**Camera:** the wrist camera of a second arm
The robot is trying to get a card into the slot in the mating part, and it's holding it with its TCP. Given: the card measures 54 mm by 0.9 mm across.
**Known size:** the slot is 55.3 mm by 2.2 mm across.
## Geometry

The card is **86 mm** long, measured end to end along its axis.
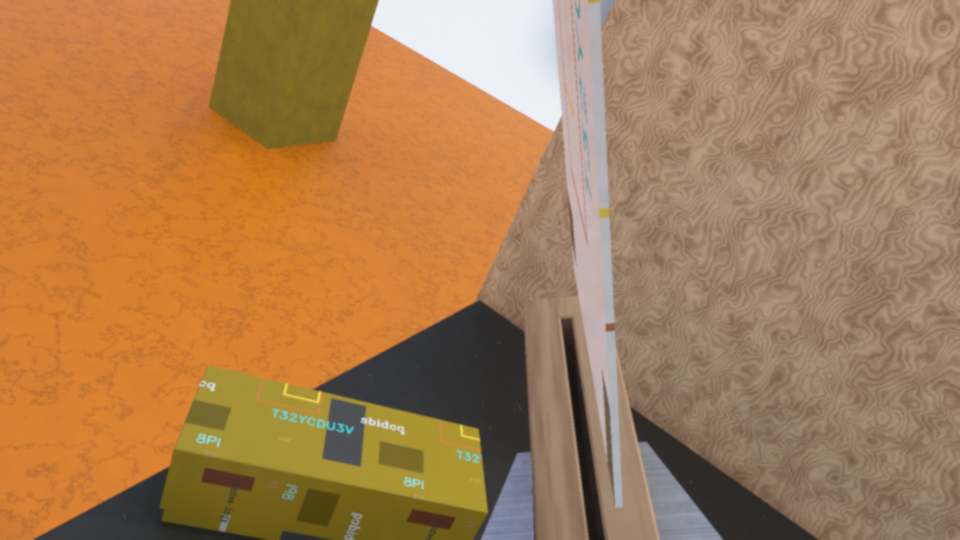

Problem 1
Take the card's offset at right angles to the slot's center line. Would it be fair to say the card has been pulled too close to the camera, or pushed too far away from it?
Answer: pushed

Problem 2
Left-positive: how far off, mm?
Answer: -2.7 mm
